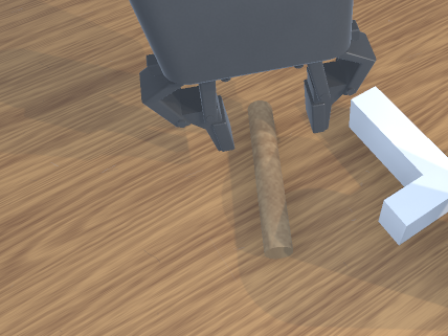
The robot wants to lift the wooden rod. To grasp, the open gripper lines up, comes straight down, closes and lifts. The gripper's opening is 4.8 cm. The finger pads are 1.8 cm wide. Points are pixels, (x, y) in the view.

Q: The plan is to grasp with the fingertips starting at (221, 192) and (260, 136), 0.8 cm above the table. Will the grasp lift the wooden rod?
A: No
